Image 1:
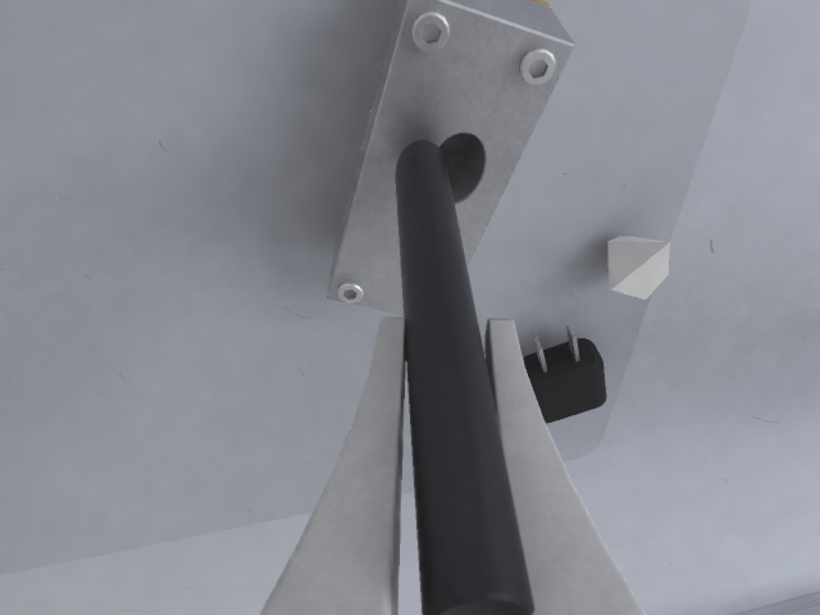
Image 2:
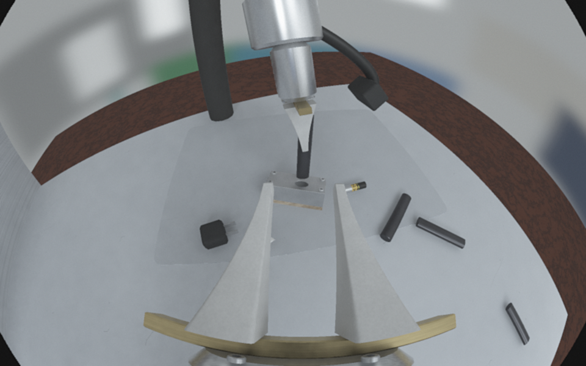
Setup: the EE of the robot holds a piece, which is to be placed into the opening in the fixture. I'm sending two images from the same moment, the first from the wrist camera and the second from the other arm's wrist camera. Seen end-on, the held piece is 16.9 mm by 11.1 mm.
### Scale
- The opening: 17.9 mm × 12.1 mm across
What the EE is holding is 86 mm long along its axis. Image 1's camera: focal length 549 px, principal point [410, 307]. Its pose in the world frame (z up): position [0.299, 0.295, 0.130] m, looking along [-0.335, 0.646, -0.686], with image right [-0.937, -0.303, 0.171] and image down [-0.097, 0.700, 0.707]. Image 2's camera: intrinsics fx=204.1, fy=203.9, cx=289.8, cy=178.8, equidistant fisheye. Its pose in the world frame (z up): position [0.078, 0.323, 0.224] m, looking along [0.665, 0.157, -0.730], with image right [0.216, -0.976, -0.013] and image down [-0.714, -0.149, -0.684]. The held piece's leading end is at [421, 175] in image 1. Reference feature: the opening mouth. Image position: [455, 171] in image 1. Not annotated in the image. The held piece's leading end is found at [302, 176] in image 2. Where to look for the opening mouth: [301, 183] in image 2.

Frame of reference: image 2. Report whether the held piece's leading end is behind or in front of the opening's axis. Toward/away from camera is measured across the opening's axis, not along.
behind
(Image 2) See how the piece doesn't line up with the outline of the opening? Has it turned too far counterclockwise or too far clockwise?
counterclockwise
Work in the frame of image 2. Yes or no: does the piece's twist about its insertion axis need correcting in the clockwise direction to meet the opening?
Yes
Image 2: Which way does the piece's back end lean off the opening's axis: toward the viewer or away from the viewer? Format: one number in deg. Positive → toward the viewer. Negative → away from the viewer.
3
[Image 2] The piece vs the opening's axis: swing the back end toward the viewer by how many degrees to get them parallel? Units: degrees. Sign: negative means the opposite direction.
-3
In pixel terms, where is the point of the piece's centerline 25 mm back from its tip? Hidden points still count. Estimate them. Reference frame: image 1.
[430, 248]
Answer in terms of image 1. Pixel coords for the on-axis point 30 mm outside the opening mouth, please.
[465, 253]
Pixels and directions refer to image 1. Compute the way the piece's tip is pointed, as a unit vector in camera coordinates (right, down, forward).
[-0.05, -0.69, 0.72]
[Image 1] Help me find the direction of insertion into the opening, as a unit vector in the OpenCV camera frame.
[0.00, -0.68, 0.73]
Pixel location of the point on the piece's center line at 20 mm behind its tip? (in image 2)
[303, 164]
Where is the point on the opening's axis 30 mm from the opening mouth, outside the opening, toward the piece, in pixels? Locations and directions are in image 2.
[302, 164]
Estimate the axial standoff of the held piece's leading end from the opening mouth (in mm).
5.8
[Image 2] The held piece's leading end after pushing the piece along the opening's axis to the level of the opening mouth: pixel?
[302, 180]
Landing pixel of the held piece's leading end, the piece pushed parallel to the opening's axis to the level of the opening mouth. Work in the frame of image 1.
[420, 162]
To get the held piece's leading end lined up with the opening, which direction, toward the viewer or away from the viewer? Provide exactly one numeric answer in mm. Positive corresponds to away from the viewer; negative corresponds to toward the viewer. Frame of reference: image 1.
2.9
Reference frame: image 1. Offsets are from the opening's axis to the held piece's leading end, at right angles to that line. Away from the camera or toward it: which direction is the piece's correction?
Away from the camera.
